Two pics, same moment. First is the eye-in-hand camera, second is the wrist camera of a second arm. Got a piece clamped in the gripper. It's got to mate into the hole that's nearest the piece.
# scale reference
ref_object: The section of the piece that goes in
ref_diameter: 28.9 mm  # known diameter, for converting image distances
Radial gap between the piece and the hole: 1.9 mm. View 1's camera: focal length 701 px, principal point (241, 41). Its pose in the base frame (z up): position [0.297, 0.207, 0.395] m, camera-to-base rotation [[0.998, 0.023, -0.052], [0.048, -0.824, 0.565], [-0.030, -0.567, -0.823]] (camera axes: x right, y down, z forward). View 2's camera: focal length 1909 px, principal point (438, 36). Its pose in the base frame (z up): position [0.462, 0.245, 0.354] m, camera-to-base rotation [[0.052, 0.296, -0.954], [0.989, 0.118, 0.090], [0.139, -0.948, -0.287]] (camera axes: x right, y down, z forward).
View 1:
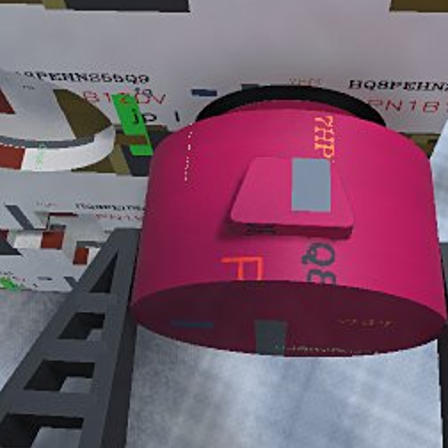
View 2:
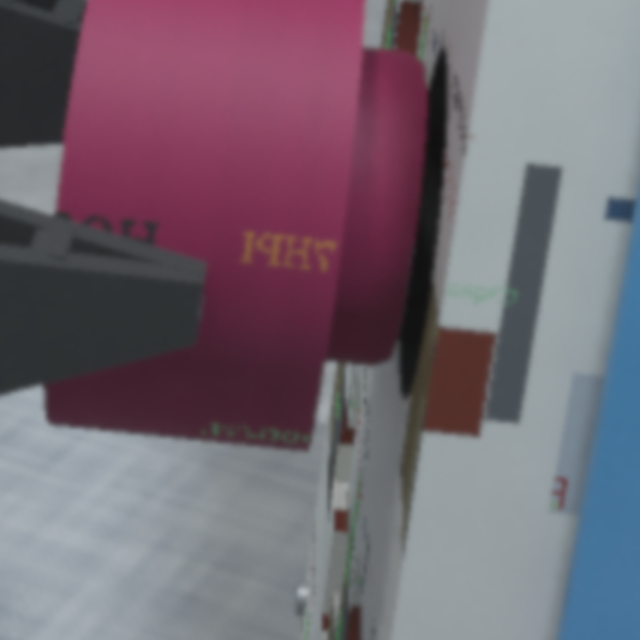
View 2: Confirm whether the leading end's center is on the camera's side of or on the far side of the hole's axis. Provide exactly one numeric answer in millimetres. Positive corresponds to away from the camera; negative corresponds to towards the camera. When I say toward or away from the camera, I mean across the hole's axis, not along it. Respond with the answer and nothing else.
-0.4
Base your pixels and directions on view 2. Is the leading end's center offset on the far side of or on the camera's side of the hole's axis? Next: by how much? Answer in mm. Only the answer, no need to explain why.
0.4 mm to the camera's side
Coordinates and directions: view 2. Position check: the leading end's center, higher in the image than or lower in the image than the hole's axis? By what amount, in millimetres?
0.9 mm higher
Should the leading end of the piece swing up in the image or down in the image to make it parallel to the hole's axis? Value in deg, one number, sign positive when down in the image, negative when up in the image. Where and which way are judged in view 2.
0
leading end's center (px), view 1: (289, 140)
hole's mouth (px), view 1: (289, 134)
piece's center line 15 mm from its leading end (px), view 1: (288, 227)
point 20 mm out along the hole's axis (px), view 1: (288, 251)
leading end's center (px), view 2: (405, 209)
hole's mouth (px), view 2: (422, 221)
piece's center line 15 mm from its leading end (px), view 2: (243, 191)
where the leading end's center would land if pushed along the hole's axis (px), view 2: (424, 211)
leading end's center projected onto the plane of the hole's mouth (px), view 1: (289, 131)
